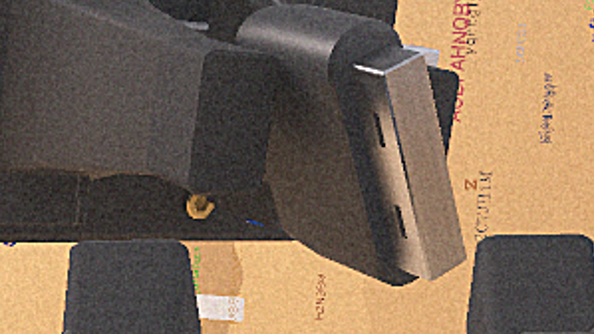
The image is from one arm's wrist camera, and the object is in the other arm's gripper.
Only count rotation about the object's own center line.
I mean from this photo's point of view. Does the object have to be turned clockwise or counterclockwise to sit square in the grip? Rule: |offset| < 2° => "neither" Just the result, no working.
clockwise
